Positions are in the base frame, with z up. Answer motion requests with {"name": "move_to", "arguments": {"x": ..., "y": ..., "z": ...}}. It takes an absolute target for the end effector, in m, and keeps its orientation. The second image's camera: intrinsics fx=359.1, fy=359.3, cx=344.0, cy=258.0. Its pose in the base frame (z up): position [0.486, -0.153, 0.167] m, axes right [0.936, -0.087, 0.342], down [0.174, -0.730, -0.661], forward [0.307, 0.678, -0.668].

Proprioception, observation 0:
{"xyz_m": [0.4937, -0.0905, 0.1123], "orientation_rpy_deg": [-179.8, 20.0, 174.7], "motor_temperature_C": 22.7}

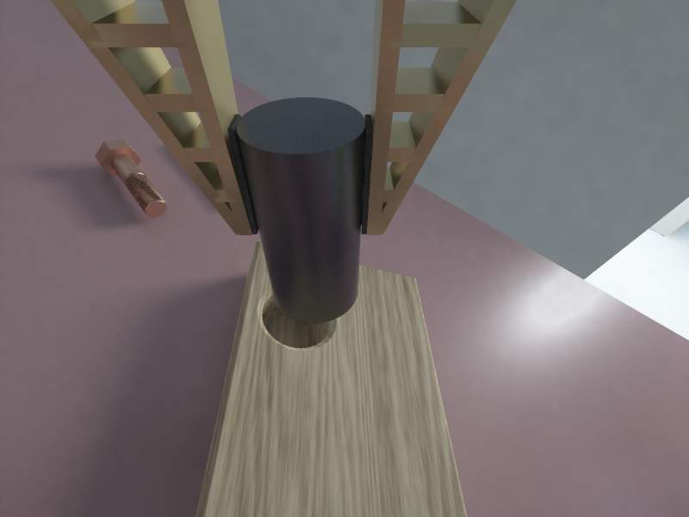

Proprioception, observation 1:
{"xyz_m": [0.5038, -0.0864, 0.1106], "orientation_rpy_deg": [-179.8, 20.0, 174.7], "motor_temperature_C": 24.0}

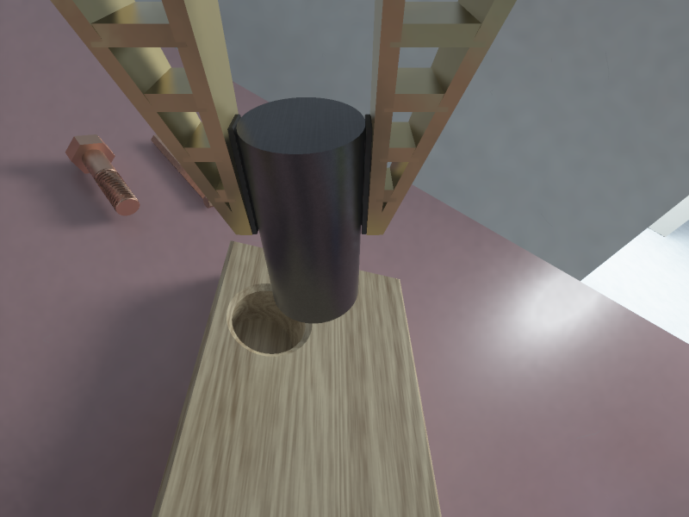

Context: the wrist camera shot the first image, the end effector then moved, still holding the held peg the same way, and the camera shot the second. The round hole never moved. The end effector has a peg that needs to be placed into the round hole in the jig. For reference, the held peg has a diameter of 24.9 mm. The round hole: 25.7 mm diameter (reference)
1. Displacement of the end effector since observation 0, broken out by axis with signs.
[0.0101, 0.0041, -0.0017]
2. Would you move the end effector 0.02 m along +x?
{"name": "move_to", "arguments": {"x": 0.5238, "y": -0.0864, "z": 0.1106}}
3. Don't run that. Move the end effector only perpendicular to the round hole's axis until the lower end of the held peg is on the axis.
{"name": "move_to", "arguments": {"x": 0.4957, "y": -0.0807, "z": 0.1106}}
